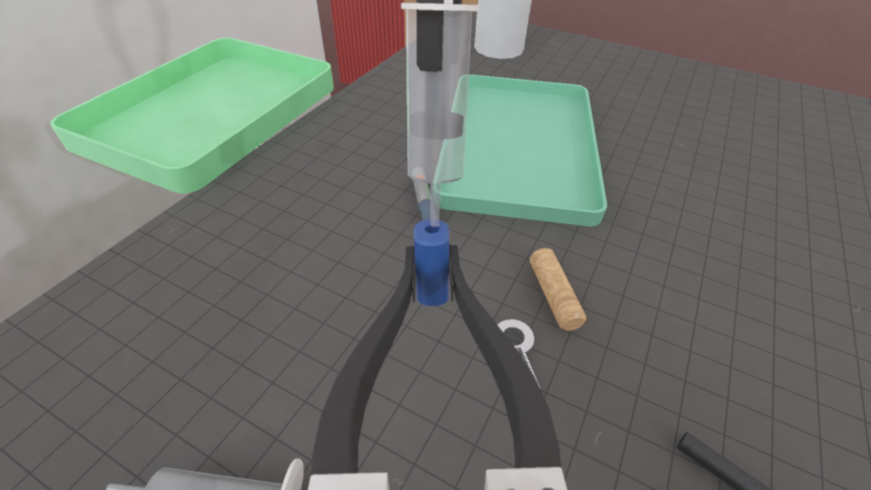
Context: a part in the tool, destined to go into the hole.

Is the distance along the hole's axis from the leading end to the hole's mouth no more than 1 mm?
yes
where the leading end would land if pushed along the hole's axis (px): (434, 225)
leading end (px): (434, 224)
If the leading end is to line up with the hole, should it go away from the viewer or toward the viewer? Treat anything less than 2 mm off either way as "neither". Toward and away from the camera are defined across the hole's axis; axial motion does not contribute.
toward
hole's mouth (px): (432, 229)
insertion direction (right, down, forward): [0.01, 0.82, 0.57]
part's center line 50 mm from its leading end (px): (437, 96)
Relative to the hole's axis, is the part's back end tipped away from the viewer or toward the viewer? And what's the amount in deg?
away, 7 degrees
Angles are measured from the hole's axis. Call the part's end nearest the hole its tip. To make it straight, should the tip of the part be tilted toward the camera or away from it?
The tip should be tilted 7° away from the camera.
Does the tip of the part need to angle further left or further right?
Further right
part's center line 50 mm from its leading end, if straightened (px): (432, 100)
